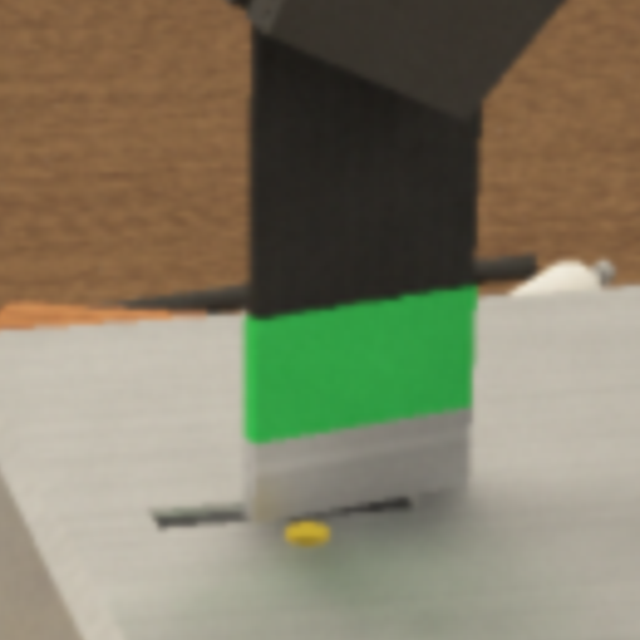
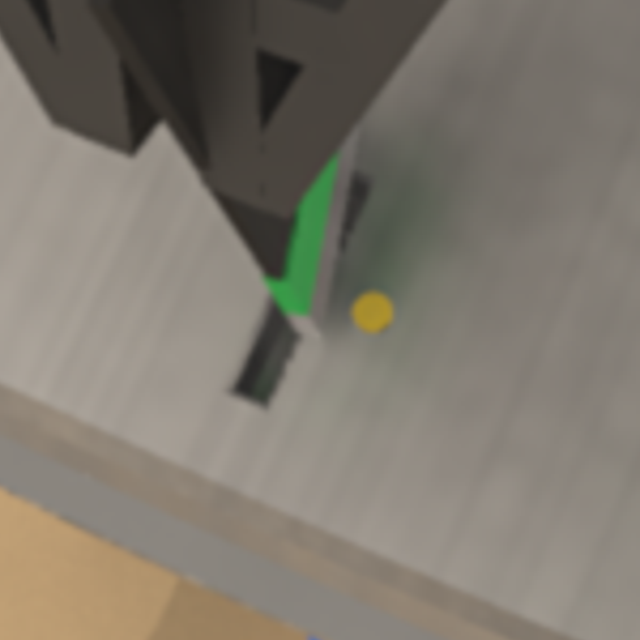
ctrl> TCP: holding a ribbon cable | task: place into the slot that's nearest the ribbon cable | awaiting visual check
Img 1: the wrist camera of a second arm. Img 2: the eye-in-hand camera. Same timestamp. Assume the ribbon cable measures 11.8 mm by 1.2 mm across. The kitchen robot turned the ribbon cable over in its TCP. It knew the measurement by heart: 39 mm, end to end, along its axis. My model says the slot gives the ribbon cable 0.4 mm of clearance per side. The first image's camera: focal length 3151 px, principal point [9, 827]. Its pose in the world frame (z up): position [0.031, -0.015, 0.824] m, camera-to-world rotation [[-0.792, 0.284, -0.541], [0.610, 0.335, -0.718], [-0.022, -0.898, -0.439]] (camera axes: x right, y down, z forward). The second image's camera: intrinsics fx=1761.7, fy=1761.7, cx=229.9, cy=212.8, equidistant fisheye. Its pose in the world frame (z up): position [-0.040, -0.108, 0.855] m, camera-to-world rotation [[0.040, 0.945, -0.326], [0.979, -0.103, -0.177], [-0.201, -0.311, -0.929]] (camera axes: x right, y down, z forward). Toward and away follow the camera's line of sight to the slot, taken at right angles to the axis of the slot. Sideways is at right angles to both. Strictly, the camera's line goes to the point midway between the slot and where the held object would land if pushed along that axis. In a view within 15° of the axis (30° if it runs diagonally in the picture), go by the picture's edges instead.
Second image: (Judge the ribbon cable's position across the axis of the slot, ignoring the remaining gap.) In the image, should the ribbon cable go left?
Yes
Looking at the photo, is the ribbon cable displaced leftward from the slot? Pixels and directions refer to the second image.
No
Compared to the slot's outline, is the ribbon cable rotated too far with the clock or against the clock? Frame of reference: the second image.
against
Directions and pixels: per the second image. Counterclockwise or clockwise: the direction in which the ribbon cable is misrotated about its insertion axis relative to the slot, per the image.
counterclockwise
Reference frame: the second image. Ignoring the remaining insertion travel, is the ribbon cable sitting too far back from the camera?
Yes.
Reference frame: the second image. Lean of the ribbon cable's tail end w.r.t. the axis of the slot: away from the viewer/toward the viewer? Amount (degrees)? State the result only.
0 degrees
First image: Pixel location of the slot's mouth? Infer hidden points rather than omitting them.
[286, 508]
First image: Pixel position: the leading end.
[356, 500]
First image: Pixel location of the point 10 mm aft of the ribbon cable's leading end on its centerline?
[362, 300]
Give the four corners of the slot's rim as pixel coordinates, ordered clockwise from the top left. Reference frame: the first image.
[154, 511], [407, 491], [418, 505], [163, 525]
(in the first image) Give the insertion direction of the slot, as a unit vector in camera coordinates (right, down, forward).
[0.02, 0.90, 0.44]
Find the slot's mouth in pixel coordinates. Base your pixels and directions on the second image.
[300, 284]
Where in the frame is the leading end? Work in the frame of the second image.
[330, 223]
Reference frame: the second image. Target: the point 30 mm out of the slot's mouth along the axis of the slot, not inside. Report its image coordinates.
[160, 49]
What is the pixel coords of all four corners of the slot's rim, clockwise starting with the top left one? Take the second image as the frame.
[334, 168], [369, 181], [265, 403], [230, 388]
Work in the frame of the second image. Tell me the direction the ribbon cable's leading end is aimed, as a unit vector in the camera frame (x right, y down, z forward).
[0.20, 0.31, 0.93]
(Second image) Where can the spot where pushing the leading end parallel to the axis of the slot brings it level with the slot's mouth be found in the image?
[331, 224]
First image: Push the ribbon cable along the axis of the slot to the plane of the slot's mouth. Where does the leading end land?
[356, 503]
